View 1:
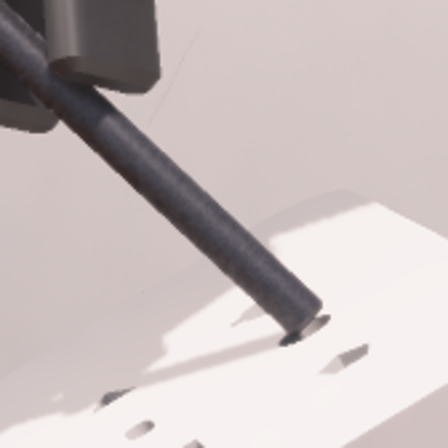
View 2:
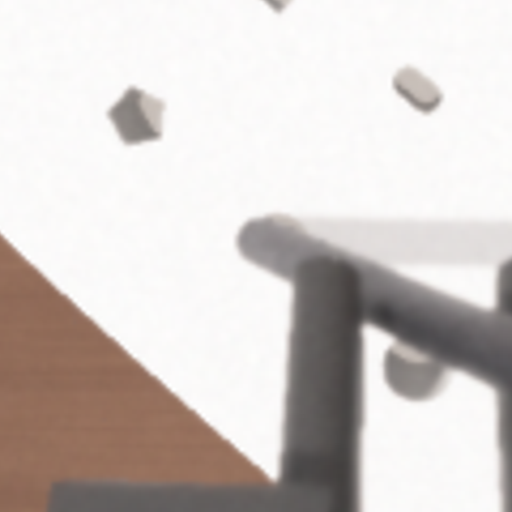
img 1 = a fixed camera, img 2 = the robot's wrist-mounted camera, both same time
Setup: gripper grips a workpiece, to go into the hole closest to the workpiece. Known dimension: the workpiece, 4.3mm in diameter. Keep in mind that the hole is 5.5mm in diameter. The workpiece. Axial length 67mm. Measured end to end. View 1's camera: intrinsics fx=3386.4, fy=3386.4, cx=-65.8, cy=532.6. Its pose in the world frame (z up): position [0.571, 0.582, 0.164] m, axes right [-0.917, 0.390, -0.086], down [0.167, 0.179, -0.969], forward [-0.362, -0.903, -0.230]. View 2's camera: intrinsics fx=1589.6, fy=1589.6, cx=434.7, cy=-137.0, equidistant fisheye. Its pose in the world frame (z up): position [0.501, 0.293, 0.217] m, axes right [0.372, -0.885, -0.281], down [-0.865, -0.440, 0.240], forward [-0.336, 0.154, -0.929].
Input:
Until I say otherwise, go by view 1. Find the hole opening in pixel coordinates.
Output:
(304, 330)

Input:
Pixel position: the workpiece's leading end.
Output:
(310, 321)

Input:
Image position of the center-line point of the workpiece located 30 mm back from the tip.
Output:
(71, 98)

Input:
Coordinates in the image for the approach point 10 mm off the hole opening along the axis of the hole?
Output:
(252, 238)

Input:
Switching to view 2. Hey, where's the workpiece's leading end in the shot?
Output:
(258, 240)

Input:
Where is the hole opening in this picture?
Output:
(277, 244)

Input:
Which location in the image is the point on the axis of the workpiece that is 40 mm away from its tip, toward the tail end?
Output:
(459, 333)

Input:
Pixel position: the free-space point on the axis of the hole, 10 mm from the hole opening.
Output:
(265, 263)

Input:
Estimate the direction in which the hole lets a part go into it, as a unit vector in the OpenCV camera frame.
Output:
[-0.01, 0.09, 1.00]

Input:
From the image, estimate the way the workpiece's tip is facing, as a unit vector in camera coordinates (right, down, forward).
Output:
[-0.40, 0.08, 0.91]

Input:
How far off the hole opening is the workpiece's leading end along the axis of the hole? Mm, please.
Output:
1 mm

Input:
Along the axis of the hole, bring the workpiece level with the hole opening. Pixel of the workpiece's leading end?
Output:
(259, 238)

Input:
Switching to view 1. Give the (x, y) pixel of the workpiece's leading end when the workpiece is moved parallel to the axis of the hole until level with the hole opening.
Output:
(314, 329)

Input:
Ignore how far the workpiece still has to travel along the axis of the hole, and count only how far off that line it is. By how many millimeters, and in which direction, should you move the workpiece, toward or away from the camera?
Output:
1 mm away from the camera

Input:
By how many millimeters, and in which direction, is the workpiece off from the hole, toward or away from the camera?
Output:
1 mm toward the camera

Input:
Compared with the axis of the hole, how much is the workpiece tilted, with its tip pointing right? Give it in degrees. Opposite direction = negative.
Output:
17.2

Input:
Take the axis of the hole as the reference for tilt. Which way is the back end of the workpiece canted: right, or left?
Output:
It's canted left.

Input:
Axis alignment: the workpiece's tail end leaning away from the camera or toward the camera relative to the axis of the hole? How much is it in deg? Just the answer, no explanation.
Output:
Away, 16.2°

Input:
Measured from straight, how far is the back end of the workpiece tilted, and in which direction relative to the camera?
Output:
16.2°, away from the camera
